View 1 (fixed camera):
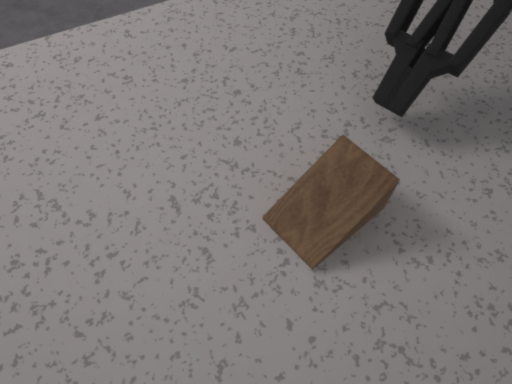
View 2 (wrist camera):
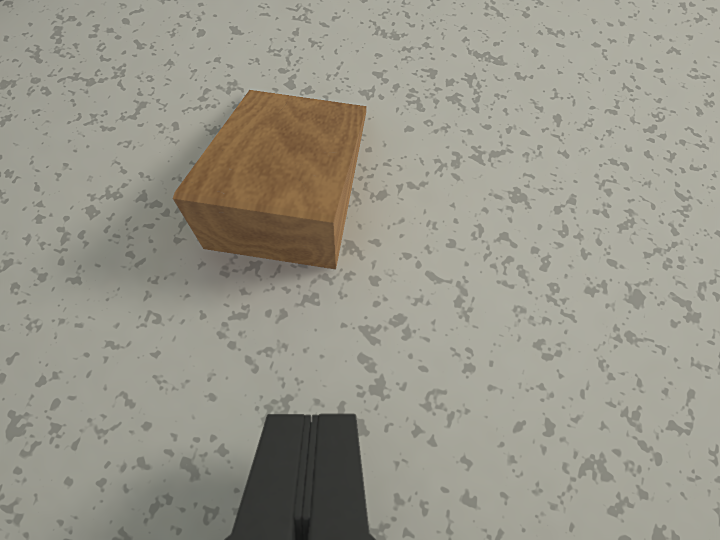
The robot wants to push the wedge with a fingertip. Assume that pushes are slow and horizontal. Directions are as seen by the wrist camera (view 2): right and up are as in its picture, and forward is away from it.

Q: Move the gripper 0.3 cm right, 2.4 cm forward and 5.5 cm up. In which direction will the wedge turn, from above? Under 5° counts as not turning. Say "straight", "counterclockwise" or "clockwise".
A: counterclockwise
